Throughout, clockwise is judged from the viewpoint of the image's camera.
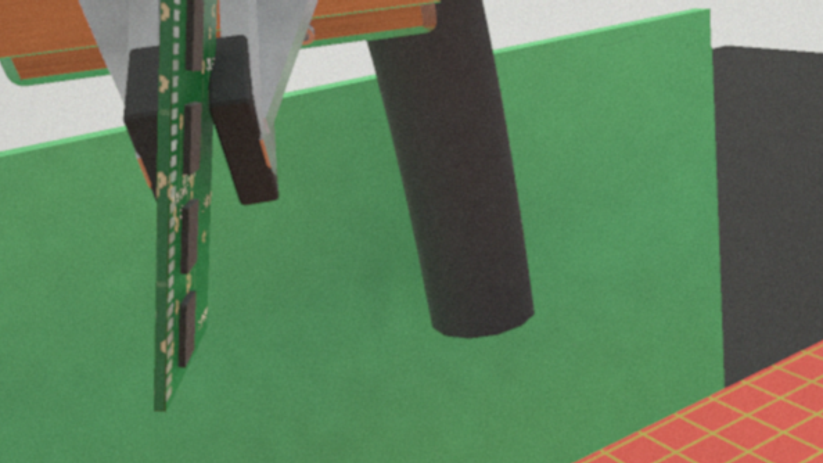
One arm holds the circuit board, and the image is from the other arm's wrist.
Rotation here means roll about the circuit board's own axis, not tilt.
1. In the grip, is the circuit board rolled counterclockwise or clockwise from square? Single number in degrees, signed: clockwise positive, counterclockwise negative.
16

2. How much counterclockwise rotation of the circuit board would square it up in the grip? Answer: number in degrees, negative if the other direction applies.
16

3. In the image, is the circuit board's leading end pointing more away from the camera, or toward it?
Toward
